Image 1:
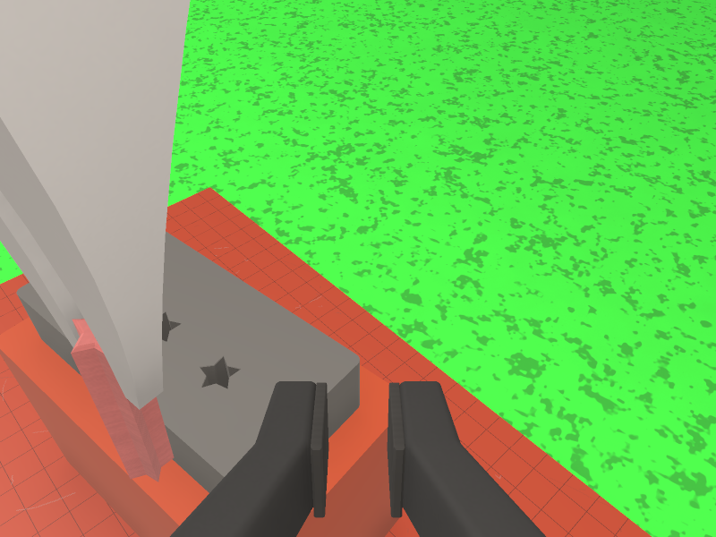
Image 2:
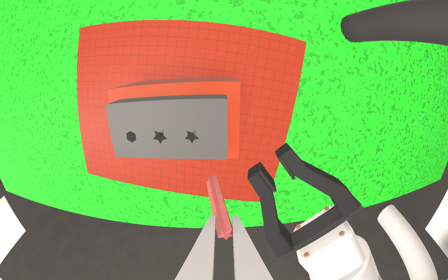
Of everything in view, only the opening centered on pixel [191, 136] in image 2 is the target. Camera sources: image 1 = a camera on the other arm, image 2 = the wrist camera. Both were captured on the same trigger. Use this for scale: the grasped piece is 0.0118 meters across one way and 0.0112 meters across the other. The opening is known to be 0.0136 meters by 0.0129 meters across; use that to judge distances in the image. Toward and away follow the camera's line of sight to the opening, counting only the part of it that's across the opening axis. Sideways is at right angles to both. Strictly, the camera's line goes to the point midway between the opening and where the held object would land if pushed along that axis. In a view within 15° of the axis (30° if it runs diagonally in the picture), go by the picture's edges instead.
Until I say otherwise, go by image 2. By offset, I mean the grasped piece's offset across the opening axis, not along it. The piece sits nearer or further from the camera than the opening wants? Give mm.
Further, 31 mm.

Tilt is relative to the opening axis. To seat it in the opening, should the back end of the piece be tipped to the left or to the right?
left

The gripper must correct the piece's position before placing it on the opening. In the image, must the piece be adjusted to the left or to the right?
To the left
